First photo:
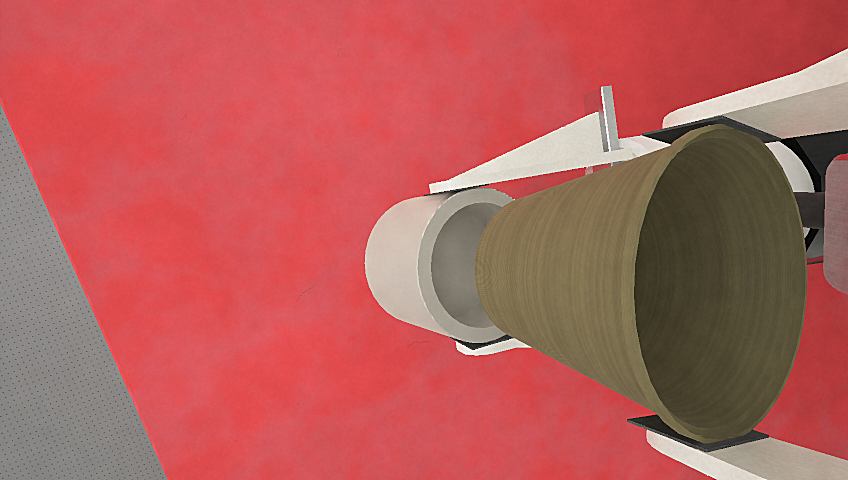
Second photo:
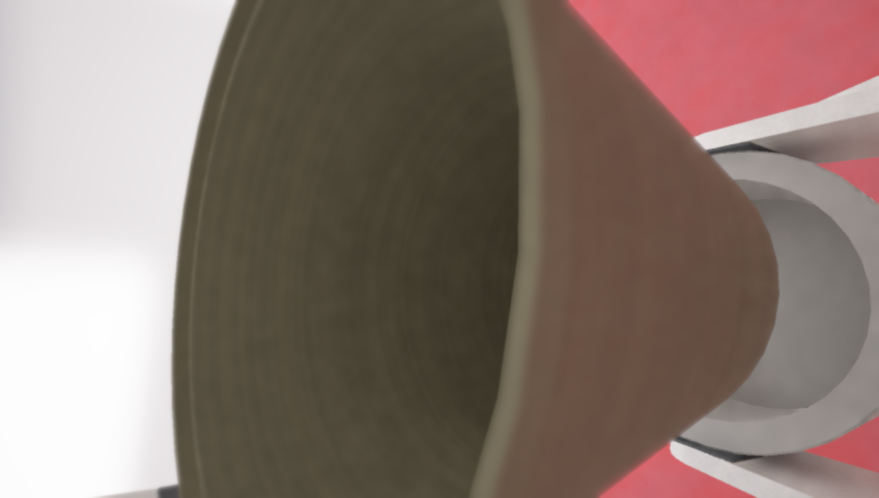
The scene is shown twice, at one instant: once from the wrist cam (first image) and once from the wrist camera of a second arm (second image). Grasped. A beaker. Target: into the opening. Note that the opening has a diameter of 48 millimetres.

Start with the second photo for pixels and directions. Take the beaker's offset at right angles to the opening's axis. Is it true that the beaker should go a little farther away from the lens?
No
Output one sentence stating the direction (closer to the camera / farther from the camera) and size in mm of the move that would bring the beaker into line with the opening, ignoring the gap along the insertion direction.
Move it 3 mm closer to the camera.
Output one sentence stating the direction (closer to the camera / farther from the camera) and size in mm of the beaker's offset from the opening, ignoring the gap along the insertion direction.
The beaker is 3 mm farther from the camera.
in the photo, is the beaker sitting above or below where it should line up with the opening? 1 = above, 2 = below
1
